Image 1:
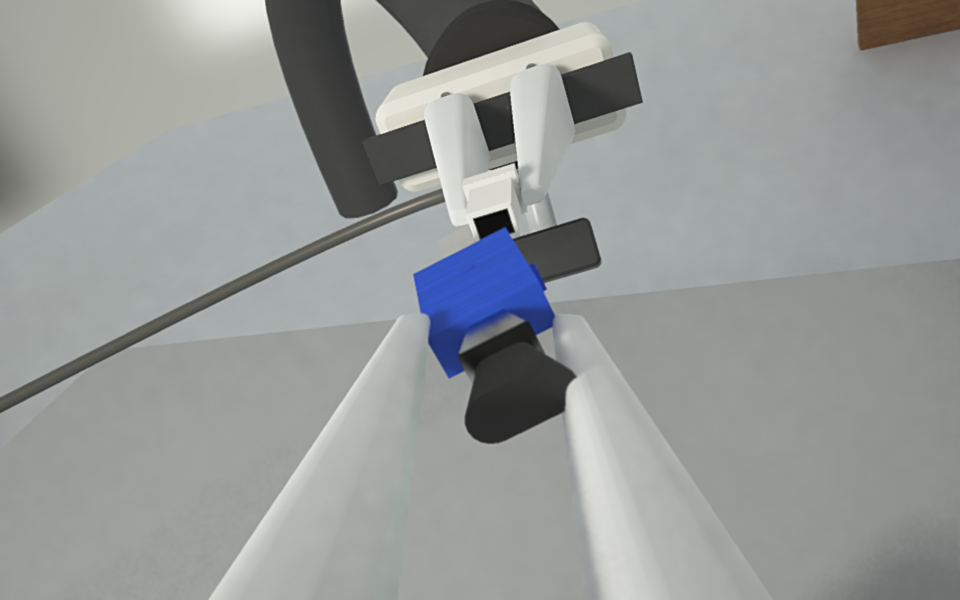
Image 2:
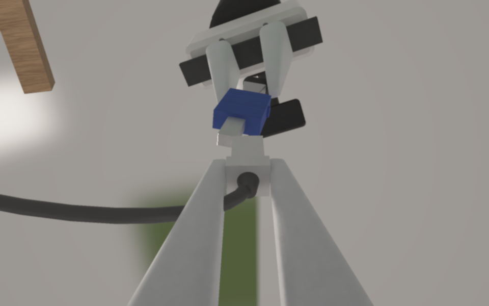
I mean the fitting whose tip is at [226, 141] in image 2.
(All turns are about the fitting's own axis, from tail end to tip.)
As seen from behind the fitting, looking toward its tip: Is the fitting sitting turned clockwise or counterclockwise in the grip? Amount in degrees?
25° counterclockwise

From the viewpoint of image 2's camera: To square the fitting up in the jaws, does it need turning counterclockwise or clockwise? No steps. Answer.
Counterclockwise

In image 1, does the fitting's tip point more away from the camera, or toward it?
Away
